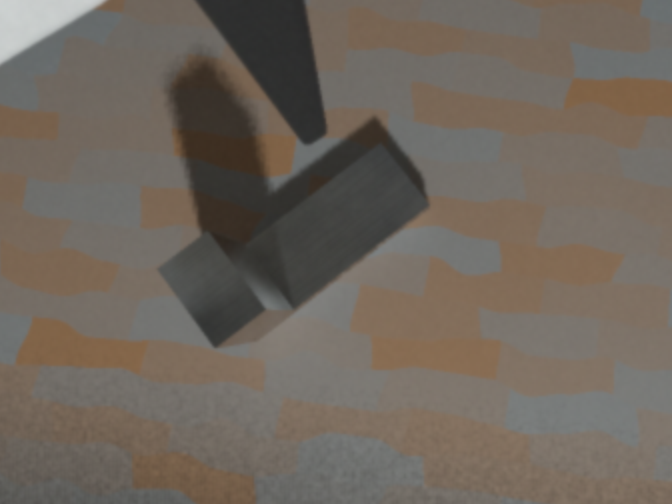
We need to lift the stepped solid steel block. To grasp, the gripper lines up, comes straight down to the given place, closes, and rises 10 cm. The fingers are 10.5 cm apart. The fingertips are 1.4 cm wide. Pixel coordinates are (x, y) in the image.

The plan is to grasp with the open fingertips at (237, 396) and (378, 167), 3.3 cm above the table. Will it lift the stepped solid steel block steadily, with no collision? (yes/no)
no
